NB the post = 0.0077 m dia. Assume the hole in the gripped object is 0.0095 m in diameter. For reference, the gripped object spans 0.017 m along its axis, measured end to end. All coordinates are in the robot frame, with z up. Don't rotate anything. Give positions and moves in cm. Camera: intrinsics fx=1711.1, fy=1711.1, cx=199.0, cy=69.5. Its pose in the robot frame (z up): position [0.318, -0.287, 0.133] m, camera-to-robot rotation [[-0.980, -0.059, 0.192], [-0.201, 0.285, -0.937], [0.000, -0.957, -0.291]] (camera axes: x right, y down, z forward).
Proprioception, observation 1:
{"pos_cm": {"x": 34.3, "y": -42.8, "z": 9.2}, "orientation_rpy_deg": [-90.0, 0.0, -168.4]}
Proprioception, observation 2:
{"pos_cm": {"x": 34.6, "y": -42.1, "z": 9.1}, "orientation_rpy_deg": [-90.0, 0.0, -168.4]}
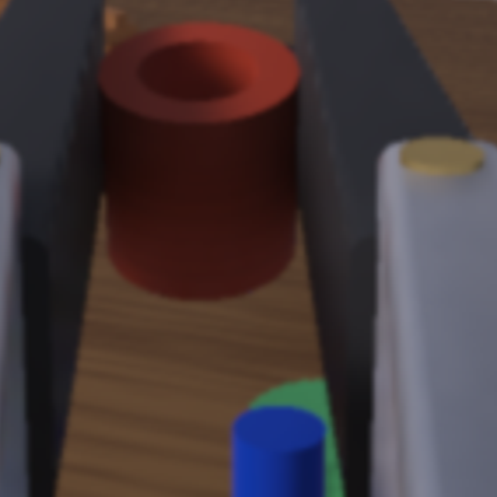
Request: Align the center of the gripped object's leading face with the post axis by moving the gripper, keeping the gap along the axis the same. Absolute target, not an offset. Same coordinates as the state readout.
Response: {"x": 33.9, "y": -41.8, "z": 9.1}
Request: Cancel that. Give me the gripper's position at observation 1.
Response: {"x": 34.3, "y": -42.8, "z": 9.2}
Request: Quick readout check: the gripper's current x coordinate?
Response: 34.6 cm
